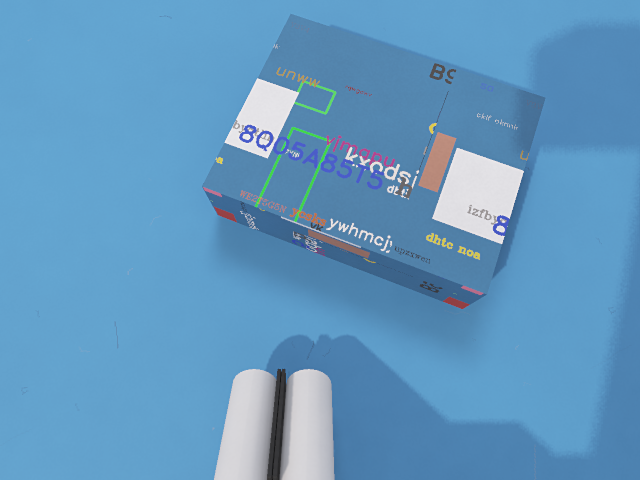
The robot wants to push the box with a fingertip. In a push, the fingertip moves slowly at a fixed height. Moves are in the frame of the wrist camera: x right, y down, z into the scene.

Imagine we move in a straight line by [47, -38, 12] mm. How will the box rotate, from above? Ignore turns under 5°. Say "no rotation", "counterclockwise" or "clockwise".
counterclockwise

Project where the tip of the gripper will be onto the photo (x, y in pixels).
[436, 252]

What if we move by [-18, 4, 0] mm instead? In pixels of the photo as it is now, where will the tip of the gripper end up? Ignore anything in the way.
[219, 399]

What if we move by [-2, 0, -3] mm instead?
[274, 389]
